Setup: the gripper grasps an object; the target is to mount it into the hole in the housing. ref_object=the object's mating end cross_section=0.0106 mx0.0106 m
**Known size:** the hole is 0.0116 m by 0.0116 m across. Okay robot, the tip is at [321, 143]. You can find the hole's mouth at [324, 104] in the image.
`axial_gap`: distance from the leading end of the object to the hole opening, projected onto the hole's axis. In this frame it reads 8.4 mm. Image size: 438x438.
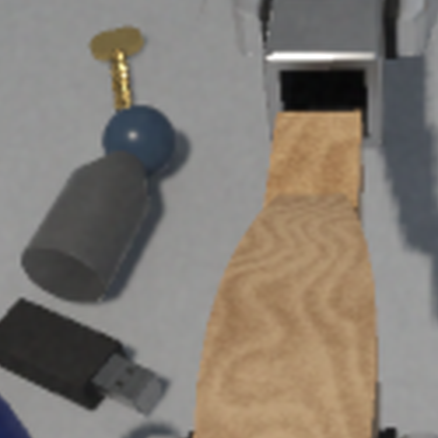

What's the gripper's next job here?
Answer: It's lined up and straight, so slide it straight in.

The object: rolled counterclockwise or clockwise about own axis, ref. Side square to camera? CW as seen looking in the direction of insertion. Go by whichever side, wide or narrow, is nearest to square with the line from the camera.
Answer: counterclockwise
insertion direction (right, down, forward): [0.00, -0.62, 0.78]
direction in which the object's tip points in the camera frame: [0.00, -0.62, 0.78]
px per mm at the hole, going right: 7.5
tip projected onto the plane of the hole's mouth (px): [324, 104]
